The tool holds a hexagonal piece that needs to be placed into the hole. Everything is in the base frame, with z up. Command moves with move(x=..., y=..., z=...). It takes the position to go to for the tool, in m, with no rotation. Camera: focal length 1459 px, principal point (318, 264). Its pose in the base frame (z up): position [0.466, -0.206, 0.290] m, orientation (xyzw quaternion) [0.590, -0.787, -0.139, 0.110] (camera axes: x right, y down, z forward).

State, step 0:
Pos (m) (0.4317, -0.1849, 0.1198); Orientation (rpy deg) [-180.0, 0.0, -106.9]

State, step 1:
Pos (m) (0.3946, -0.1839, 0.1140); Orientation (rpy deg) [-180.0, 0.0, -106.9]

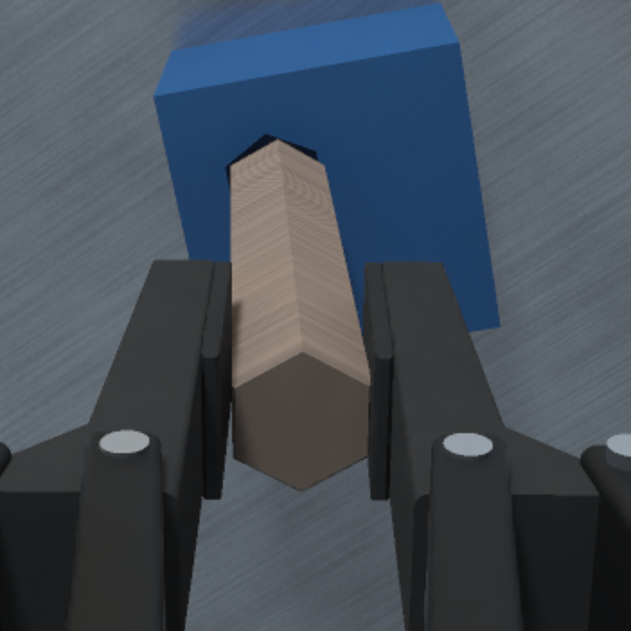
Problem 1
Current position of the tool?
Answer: (0.3946, -0.1839, 0.1140)

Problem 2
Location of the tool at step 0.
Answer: (0.4317, -0.1849, 0.1198)

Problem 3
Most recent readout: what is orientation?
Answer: [-180.0, 0.0, -106.9]
